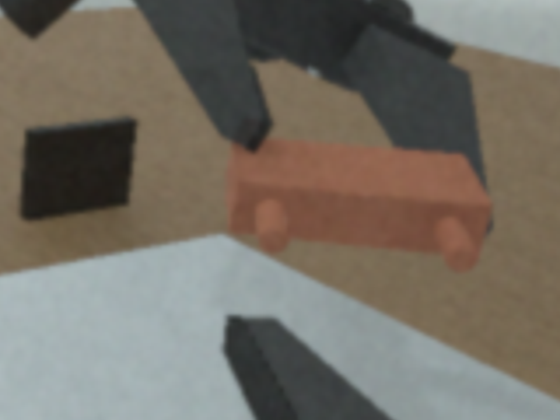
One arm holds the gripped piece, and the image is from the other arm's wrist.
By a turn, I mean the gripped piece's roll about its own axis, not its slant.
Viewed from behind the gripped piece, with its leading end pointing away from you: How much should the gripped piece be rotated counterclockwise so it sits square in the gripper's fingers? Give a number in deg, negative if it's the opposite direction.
23
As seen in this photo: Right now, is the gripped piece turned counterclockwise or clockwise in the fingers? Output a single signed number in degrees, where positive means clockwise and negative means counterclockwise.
-23
